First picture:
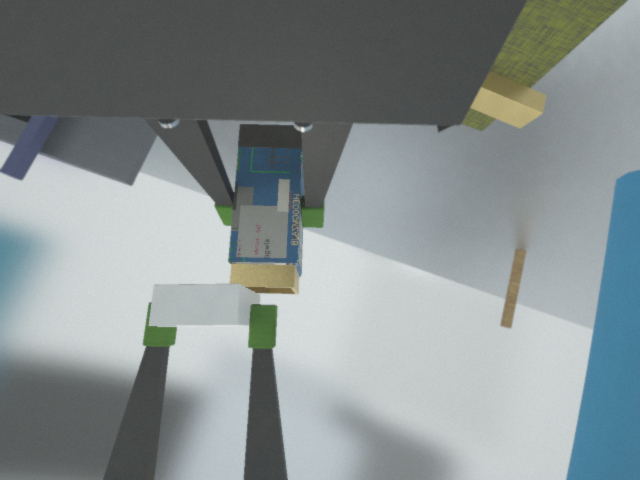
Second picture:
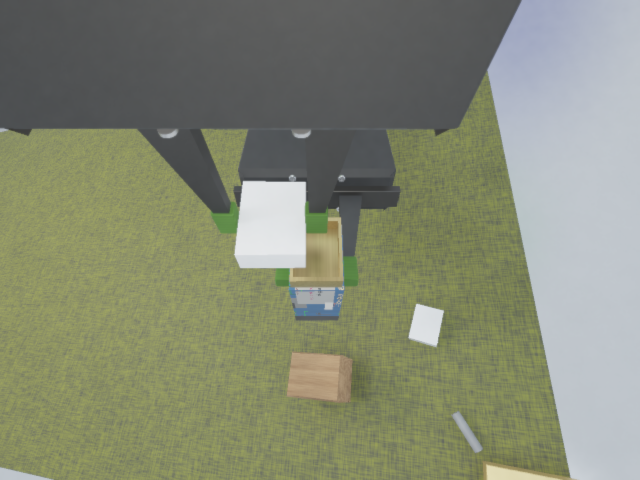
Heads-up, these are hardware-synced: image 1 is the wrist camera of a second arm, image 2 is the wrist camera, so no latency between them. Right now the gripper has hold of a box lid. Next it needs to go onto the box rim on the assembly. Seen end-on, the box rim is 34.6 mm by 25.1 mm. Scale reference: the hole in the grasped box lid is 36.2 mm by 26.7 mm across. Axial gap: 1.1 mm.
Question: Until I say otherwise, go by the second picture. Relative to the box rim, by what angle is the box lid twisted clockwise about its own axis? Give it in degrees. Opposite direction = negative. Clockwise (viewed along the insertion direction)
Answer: -1

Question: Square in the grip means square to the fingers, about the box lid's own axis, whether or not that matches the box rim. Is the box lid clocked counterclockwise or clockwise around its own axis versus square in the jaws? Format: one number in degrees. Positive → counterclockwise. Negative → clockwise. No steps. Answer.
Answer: 1

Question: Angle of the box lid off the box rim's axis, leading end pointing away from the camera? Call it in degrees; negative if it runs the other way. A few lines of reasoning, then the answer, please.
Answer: If it were straight, the box lid would be seen about 30° from end-on
It's seen about 31° from end-on
Its rear end leans 31 - 30 = 1° away from the camera, so its leading end points towards the camera
=> -1

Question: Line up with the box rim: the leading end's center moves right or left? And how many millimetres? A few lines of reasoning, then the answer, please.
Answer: Leading end at x=275, y=231, box rim at x=316, y=247
Gap along the axis ≈ 1.1 mm
Pushed straight on, it lands at x=275, y=232
Its miss has a component of 38.8 px left
Scale that way ≈ 2.02 px/mm
Offset = 38.8 / 2.02 = 19.2 mm
=> Right, 19.2 mm

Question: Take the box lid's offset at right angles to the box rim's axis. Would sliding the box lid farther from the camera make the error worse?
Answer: Yes

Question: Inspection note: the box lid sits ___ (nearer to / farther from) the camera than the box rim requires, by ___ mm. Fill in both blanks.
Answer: Farther from, 11.6 mm

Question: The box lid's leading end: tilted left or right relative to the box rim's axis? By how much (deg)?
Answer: Left, 2°

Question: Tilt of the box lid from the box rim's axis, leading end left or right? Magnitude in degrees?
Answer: Left, 2°
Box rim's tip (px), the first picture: x=268, y=290
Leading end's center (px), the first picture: x=214, y=290
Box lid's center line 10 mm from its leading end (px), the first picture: x=212, y=315
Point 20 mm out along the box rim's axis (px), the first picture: x=265, y=338
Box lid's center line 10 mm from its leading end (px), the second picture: x=273, y=220
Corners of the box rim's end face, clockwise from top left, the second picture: x=292, y=217, x=340, y=217, x=343, y=281, x=289, y=281
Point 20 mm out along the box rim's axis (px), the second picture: x=316, y=227
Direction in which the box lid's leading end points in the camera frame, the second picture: [-0.04, 0.48, 0.87]
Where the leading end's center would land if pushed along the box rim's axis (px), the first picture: x=215, y=287

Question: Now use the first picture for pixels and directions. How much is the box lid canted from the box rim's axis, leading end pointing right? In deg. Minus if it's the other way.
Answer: -1
